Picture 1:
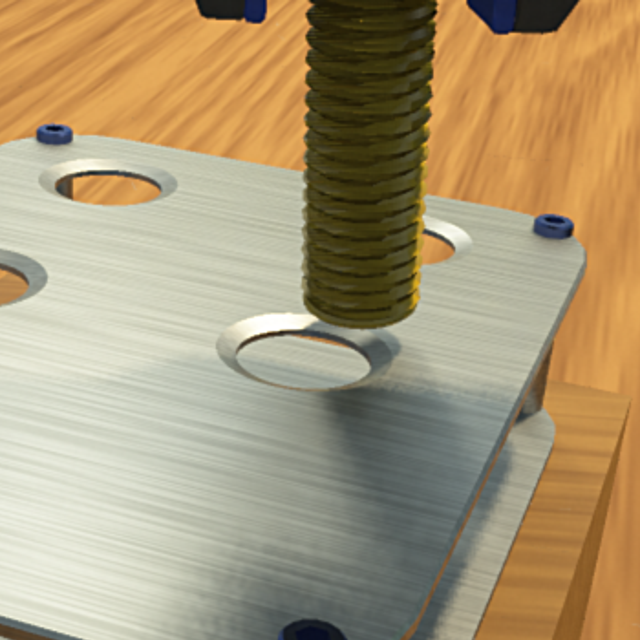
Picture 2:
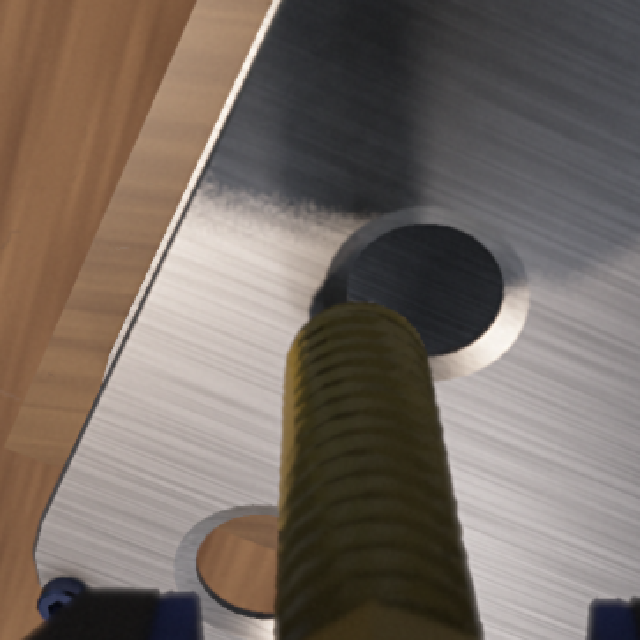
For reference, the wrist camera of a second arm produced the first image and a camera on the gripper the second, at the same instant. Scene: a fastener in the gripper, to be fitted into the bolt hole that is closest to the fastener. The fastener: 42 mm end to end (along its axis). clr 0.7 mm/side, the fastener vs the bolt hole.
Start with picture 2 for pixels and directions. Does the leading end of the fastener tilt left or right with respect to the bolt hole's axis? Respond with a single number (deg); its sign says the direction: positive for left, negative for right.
5
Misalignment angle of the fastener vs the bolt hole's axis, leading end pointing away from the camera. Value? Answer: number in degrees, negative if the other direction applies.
5
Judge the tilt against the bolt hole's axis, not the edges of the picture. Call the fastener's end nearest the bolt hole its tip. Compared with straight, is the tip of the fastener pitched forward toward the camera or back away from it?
The tip is pitched back away from the camera.
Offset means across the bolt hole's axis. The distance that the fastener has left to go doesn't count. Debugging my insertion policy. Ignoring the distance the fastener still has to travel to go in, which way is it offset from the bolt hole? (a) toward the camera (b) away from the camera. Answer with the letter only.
b
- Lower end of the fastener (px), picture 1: [360, 302]
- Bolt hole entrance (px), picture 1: [304, 350]
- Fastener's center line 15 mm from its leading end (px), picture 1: [365, 162]
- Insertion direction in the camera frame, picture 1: [-0.07, 0.87, 0.48]
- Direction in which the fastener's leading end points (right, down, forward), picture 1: [0.00, 0.83, 0.56]
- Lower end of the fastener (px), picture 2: [356, 362]
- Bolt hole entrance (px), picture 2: [425, 297]
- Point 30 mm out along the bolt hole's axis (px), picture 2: [446, 629]
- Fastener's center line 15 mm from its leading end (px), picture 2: [366, 494]
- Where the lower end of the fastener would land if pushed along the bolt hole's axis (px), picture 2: [358, 334]
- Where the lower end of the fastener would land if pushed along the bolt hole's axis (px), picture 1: [356, 335]
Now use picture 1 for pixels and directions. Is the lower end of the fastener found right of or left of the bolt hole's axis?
Right
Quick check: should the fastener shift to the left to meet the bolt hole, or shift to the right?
It should shift to the left.
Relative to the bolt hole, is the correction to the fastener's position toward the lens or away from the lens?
Toward the lens
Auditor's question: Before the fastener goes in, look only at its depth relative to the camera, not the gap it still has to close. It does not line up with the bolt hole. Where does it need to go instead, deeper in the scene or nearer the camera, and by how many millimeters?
Nearer the camera, 4.8 mm
